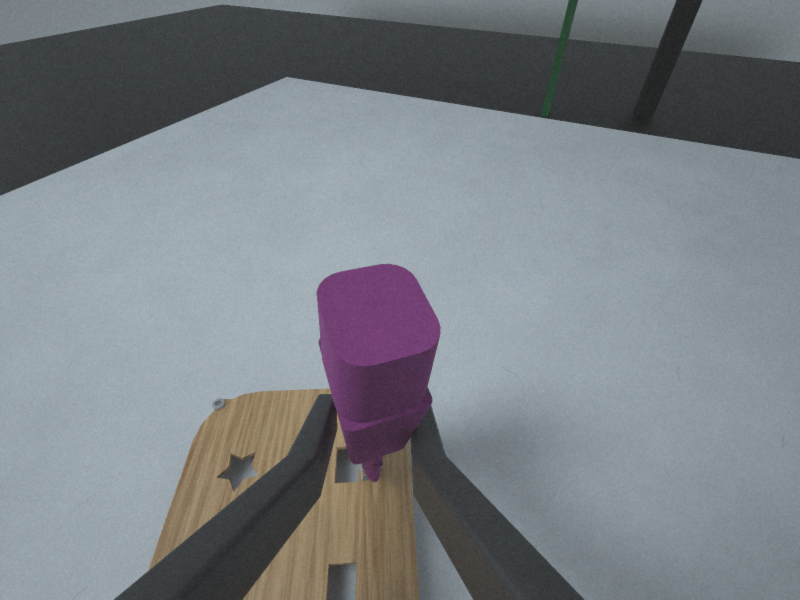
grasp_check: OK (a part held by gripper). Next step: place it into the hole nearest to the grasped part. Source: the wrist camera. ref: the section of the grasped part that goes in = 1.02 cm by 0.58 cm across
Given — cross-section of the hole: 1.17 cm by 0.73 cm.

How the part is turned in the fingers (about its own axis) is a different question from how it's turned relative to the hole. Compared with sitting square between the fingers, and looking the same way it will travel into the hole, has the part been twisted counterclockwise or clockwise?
counterclockwise

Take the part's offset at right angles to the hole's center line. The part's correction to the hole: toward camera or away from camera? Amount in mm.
Away from camera, 1.6 mm.

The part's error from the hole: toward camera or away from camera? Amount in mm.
Toward camera, 1.6 mm.

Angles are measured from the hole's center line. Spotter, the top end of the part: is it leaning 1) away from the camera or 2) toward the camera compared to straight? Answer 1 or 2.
2

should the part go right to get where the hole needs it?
no

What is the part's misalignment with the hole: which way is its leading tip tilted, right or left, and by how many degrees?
Left, 4 degrees

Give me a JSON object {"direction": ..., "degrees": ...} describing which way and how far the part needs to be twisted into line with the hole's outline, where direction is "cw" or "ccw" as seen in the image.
{"direction": "cw", "degrees": 17}
